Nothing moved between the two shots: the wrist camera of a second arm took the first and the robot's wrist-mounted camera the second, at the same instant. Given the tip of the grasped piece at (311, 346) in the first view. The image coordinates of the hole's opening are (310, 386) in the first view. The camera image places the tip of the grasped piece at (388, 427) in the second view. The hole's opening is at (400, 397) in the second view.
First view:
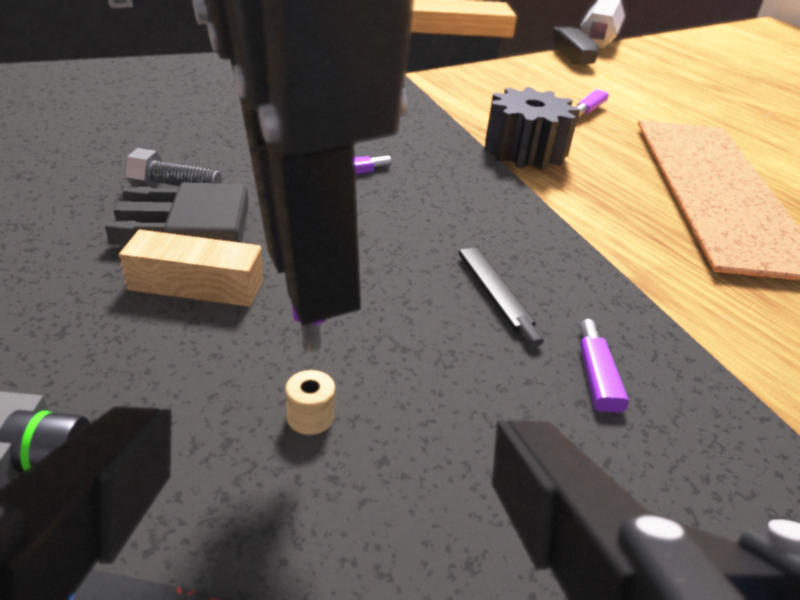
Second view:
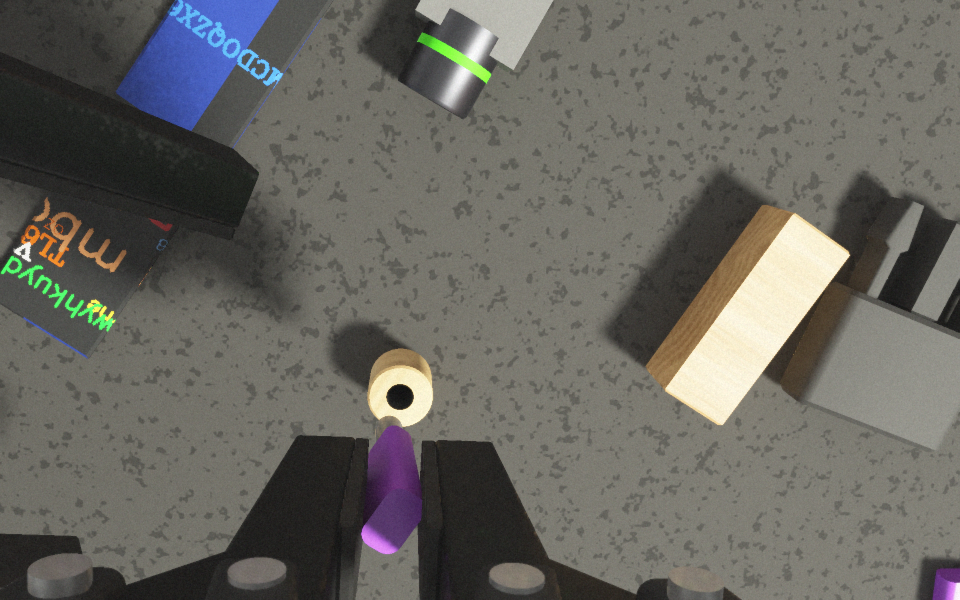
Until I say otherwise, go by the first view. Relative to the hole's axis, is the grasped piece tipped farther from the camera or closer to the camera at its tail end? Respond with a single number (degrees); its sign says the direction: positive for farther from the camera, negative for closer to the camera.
2
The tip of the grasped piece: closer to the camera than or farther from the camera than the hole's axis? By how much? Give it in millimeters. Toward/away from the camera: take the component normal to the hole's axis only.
1 mm closer
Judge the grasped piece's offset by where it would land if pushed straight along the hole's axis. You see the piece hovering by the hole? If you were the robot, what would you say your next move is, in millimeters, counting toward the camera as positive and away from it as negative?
-1 mm
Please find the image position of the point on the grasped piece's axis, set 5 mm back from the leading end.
(310, 328)
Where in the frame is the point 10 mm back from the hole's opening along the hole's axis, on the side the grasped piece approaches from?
(309, 355)
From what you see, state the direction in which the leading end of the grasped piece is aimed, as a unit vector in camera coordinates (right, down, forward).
[-0.04, 0.80, 0.59]
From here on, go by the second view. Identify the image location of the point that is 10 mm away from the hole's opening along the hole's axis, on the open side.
(399, 418)
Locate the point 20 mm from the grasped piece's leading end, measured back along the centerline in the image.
(391, 481)
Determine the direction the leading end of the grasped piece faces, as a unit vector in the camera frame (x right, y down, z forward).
[-0.12, -0.20, 0.97]
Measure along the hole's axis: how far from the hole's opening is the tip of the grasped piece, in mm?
14 mm
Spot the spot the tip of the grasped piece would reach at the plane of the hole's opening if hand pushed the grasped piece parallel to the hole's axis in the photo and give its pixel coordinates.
(391, 397)
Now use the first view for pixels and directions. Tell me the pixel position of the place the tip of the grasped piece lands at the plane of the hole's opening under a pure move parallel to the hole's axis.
(312, 391)
